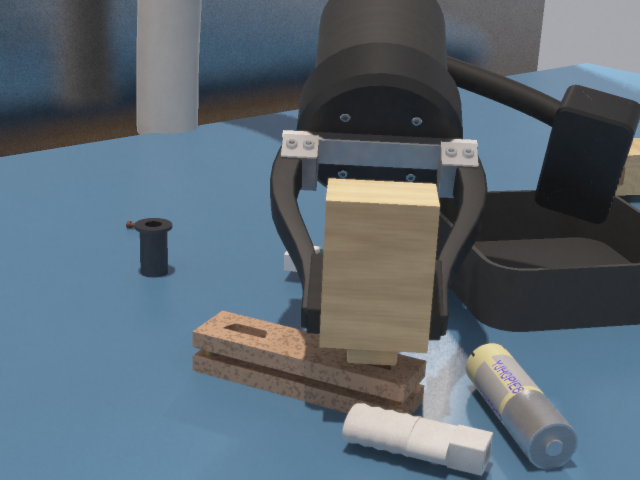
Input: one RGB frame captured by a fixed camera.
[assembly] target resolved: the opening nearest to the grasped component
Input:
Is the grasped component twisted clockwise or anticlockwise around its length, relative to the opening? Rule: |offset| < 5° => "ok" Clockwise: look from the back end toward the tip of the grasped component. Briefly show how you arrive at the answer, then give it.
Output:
Across its tip, its midline runs from (348, 359) to (394, 361)
Matched to the opening, that would run from (350, 355) to (393, 365)
So it's rolled about 23° anticlockwise
So: anticlockwise
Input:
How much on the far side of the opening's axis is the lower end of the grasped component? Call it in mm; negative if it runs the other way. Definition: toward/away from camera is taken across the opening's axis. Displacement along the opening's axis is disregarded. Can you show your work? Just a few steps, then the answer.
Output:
Tip at (371, 360), opening at (370, 361)
Gap along the axis ≈ 3.5 mm
Pushed straight in, it lands at (371, 368)
Its miss has a component of 7.0 px nearer to the camera
Scale that way ≈ 1.08 px/mm
Offset = 7.0 / 1.08 = 6.5 mm
So: -6.5
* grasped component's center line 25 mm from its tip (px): (375, 306)
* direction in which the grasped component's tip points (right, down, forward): [-0.04, 0.94, 0.35]
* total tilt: 0°
